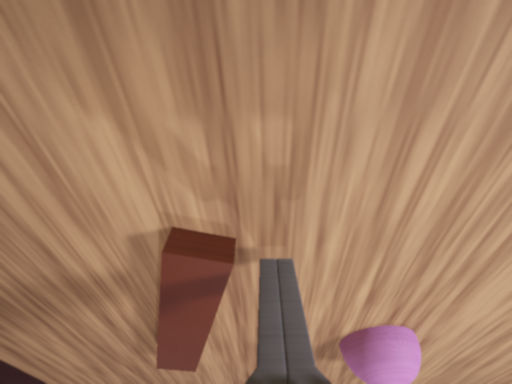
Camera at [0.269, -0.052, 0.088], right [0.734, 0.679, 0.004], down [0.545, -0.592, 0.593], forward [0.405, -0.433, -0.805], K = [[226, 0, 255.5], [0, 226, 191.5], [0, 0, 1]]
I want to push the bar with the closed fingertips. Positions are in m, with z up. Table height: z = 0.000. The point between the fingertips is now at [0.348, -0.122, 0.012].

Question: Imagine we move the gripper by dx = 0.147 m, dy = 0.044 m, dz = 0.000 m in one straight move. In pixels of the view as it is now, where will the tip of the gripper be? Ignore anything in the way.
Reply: [461, 322]

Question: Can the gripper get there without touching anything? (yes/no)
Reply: yes
